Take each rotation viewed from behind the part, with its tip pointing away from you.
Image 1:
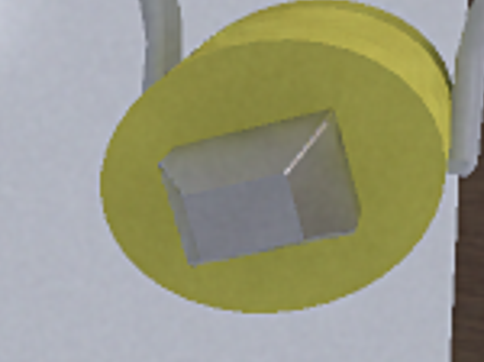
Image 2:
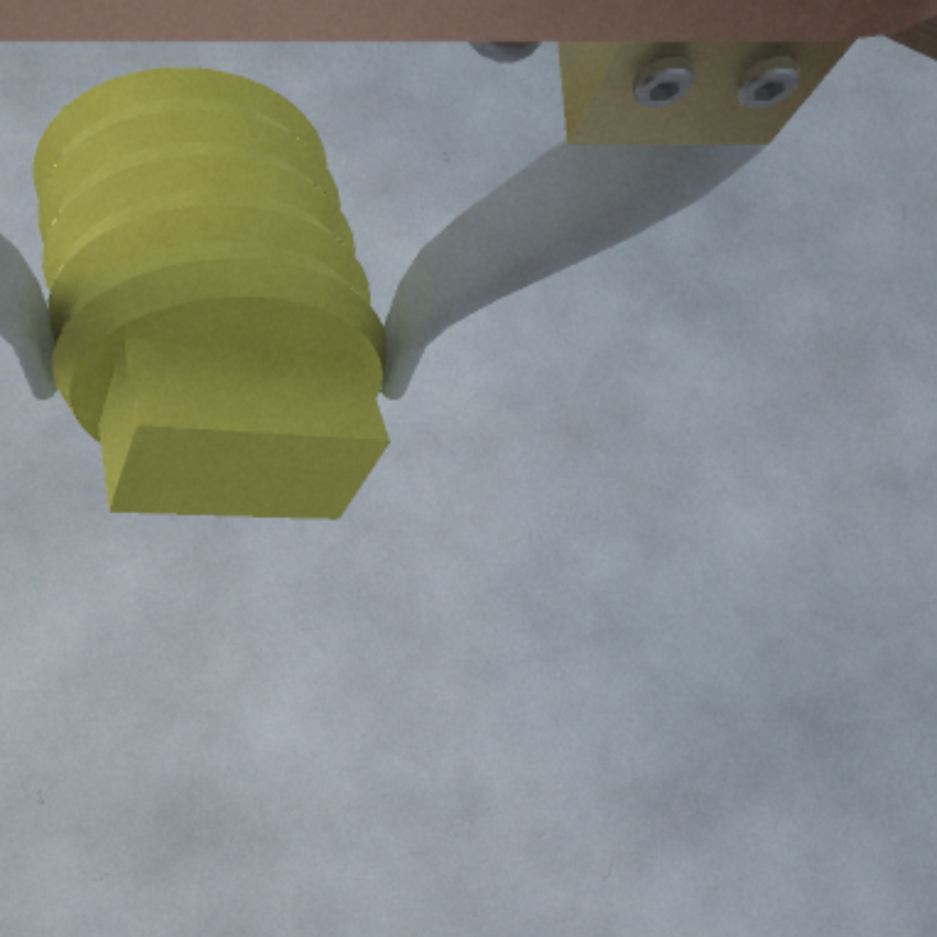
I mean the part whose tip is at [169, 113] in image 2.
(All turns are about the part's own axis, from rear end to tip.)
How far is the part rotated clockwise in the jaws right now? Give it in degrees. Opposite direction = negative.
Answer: 16.0
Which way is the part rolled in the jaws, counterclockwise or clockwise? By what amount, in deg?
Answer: clockwise, 16.0°
